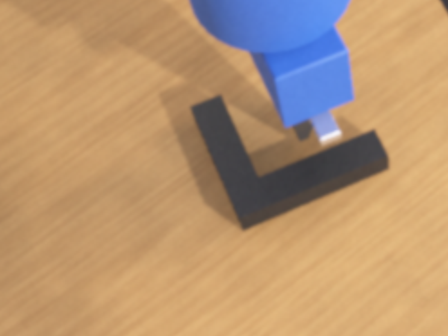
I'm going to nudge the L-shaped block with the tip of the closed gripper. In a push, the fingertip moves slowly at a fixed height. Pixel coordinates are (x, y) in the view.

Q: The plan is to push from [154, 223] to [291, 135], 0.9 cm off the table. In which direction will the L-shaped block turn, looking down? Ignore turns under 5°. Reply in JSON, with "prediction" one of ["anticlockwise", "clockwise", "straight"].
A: {"prediction": "clockwise"}

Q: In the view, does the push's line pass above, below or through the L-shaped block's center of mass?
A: Above it

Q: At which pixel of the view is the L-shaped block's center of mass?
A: [275, 166]
